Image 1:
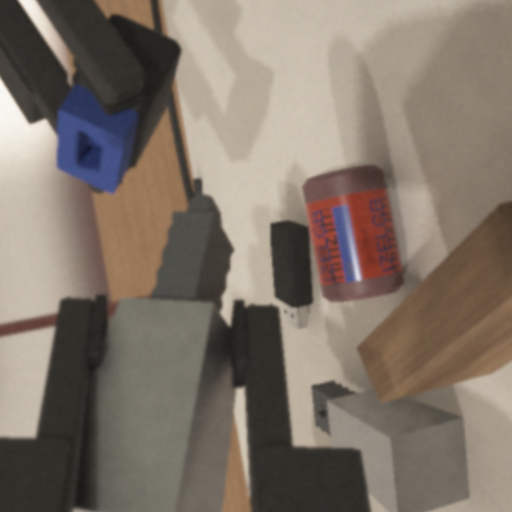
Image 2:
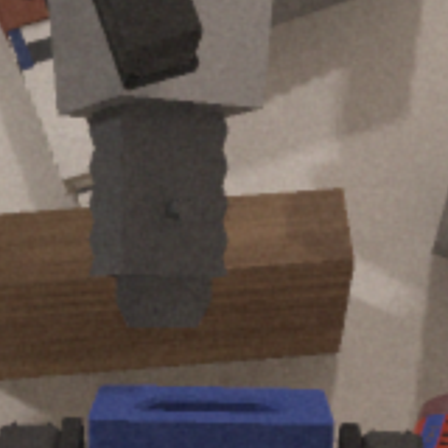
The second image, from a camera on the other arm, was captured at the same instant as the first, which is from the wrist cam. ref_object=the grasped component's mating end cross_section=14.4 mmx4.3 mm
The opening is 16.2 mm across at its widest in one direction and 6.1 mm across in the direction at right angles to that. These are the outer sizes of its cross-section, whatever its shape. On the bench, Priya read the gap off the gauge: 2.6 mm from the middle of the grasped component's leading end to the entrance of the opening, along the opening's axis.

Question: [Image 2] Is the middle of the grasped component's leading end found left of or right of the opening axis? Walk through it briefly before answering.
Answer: Tip at [158, 326], opening at [211, 403]
Gap along the axis ≈ 2.6 mm
Pushed straight in, it lands at [158, 345]
Its miss has a component of 53.9 px left
Scale that way ≈ 8.1 px/mm
Offset = 53.9 / 8.1 = 6.7 mm
=> left
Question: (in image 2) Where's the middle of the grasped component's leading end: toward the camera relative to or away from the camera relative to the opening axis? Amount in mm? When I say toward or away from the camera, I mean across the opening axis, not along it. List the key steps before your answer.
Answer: Image 2: tip at [158, 326], opening at [211, 403]
Image 1: tip at [210, 205], opening at [88, 155]
Let g be the gap along the axis, d the offset away from image 2's camera, and s the offset to the right in image 2
s ≈ -6.7 mm
In image 2 it looks 10.2 mm out along the axis: 0.97 g + 0.24 d + 0.01 s = 10.2
In image 1 it looks 29.1 mm across the axis (right is positive): 0.97 d + 0.23 s = 29.1
Solving: g = 2.8 mm, d = 31.6 mm
=> away, 31.6 mm
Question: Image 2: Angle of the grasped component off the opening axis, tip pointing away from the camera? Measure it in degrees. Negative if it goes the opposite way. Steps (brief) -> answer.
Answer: If it were straight, the grasped component would be seen about 79° from end-on
It's seen about 89° from end-on
Its back end leans 89 - 79 = 10° away from the camera, so its tip points toward the camera
=> -10
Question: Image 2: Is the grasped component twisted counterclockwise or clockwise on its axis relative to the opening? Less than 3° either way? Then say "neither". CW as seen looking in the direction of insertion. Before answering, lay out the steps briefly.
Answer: Across its tip, its midline runs from [124, 327] to [191, 326]
Matched to the opening, that would run from [120, 326] to [196, 327]
So it's rolled about 30° counterclockwise
=> counterclockwise
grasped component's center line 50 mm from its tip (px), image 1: [160, 420]
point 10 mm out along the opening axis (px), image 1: [69, 187]
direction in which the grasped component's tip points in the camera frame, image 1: [0.21, -0.88, 0.43]
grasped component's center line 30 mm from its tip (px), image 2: [158, 103]
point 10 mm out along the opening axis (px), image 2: [213, 315]
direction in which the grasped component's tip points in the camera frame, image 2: [0.00, 1.00, 0.03]
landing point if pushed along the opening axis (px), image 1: [214, 196]
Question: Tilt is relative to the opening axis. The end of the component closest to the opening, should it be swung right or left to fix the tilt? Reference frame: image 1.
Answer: It should be swung right.
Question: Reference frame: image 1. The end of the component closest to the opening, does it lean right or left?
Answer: It leans left.
